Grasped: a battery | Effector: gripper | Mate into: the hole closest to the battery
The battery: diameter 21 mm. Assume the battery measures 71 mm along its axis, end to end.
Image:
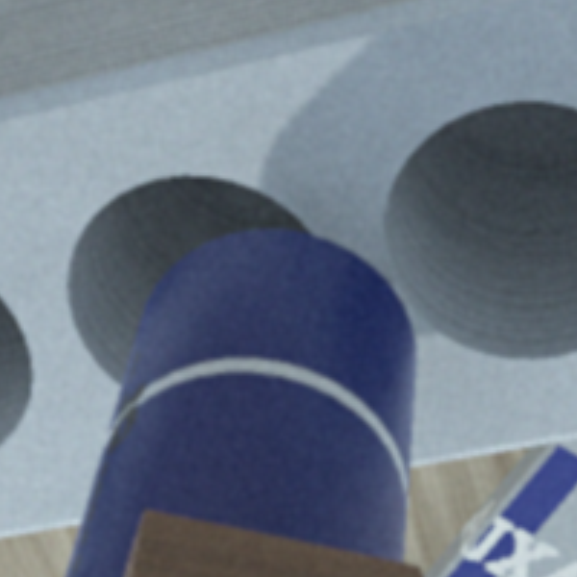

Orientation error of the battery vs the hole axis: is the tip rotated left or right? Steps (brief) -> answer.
Tip at [277, 352]
20 mm back along its center line: [250, 501]
If it were straight, that would be at [237, 500]
The difference has a component of 12.4 px right
At about 14.92 px/mm, that's 12.4 / 14.92 = 0.8 mm
Its rear end leans asin(0.8 / 20) = 2° that way, so its tip points left
Final answer: left
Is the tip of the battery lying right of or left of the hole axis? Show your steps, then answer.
Tip at [277, 352], hole at [201, 300]
Gap along the axis ≈ 6.6 mm
Pushed straight in, it lands at [288, 309]
Its miss has a component of 86.0 px right
Scale that way ≈ 12.83 px/mm
Offset = 86.0 / 12.83 = 6.7 mm
Final answer: right
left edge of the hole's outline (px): [70, 260]
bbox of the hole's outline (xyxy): [67, 175, 336, 417]
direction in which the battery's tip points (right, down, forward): [0.11, -0.54, 0.84]
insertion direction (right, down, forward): [0.15, -0.53, 0.83]
